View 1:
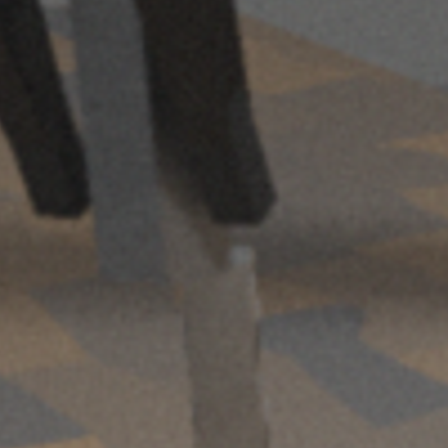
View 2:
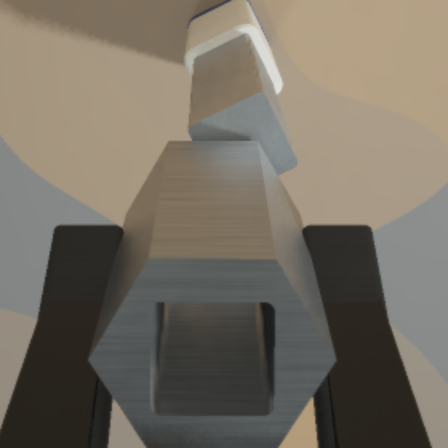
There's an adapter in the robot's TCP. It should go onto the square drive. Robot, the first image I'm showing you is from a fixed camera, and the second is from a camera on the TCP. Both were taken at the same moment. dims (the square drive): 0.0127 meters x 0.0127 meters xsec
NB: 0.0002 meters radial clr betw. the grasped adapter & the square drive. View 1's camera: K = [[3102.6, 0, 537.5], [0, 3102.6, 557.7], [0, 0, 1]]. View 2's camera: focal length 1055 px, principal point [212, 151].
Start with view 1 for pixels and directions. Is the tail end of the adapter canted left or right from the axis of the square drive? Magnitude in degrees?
0 degrees
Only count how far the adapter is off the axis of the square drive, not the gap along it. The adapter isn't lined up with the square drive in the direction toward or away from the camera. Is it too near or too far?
Too near
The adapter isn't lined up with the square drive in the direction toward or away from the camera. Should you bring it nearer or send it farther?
Farther
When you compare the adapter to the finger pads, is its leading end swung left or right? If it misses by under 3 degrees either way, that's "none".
none
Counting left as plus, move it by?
-8.8 mm
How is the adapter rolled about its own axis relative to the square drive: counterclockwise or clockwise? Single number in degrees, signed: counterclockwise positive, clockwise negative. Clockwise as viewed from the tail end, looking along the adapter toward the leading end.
-26
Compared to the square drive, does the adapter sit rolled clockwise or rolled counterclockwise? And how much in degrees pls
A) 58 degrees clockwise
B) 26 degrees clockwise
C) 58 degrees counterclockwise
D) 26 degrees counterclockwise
B
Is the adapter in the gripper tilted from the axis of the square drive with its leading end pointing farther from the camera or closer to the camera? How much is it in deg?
0 degrees
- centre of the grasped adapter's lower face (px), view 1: [165, 266]
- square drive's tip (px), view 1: [215, 257]
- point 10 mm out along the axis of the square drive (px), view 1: [210, 201]
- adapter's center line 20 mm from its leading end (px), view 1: [153, 153]
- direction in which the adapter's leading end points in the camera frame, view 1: [0.06, 0.94, 0.34]
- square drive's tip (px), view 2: [243, 146]
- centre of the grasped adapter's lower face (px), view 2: [213, 213]
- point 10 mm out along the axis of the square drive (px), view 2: [245, 164]
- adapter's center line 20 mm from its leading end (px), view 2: [212, 261]
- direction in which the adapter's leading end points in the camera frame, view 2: [0.00, -0.26, 0.97]
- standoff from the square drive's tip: 0.8 mm
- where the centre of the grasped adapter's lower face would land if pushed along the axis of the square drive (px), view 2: [213, 211]
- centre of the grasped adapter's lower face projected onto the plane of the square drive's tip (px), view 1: [165, 271]
